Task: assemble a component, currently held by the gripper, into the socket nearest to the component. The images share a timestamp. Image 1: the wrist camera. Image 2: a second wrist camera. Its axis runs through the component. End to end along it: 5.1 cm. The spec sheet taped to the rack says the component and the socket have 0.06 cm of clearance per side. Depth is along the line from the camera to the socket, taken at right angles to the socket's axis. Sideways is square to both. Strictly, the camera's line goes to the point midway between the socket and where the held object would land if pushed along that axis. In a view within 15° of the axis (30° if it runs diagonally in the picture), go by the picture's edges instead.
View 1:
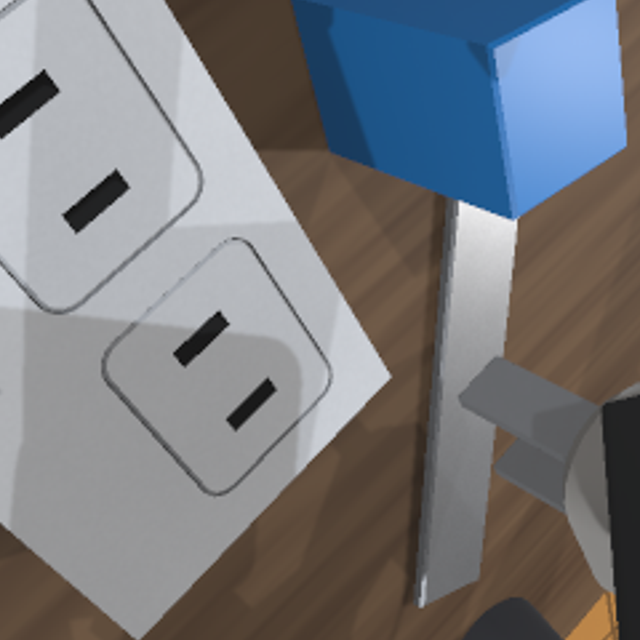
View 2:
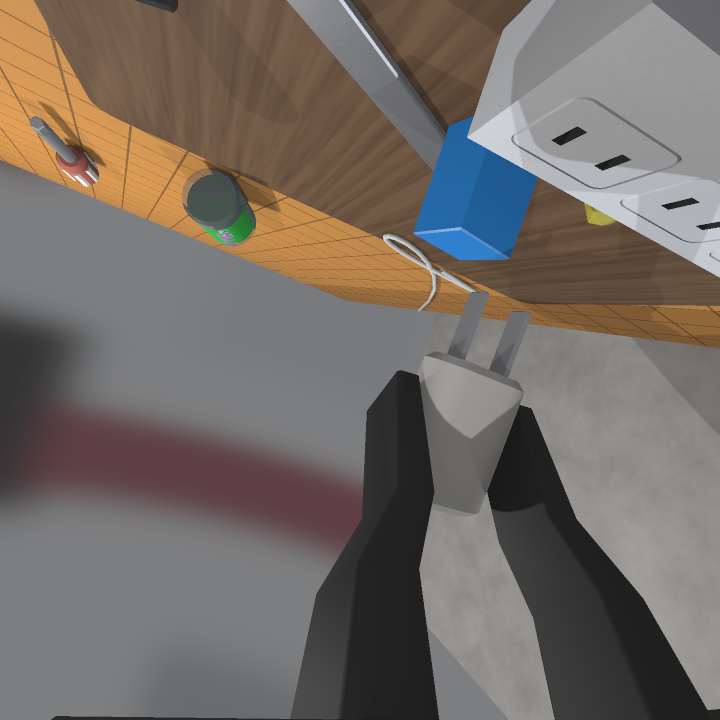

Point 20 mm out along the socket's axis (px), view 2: (560, 238)
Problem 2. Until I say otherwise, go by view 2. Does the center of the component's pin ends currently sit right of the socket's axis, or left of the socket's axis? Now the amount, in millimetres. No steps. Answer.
7.8 mm left
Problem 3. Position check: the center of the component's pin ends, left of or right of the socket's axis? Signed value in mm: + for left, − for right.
7.8
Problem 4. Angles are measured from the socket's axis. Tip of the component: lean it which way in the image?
Left
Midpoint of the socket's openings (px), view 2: (590, 149)
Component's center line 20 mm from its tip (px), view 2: (472, 379)
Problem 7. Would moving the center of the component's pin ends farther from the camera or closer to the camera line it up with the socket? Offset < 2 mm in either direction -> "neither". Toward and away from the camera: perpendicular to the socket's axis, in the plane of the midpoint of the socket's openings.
Closer
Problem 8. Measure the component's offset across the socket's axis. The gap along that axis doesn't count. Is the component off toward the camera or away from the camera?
away from the camera
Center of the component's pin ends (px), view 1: (494, 415)
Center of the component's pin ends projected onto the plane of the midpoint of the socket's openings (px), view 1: (299, 312)
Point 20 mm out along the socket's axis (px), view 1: (328, 435)
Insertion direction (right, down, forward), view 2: [0.32, -0.95, -0.01]
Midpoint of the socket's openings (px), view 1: (227, 372)
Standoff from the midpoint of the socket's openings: 34.8 mm
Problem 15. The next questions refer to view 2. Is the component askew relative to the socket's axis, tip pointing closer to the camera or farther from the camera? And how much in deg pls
1° farther
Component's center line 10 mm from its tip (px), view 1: (564, 453)
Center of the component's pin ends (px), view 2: (501, 302)
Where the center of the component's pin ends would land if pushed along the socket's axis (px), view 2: (547, 165)
